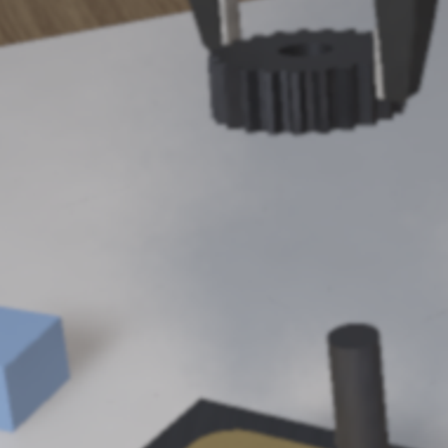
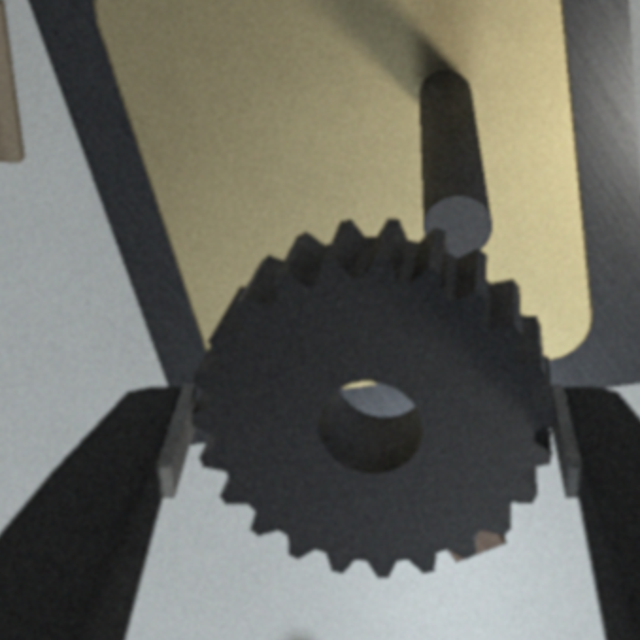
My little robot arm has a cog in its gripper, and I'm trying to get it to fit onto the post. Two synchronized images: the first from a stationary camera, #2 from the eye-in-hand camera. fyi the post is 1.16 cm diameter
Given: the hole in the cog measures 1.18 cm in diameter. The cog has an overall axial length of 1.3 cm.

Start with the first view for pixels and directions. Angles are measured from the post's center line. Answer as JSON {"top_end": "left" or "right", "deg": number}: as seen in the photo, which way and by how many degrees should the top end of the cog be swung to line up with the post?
{"top_end": "left", "deg": 2}
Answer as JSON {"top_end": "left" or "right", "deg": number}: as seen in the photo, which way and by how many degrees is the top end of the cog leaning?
{"top_end": "right", "deg": 2}
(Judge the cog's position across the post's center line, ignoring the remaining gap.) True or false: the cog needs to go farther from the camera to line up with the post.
False
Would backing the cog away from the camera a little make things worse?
Yes
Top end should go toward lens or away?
toward
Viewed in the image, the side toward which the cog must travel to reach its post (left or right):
Right
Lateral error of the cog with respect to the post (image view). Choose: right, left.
Left
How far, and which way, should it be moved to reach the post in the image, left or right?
5.1 mm right
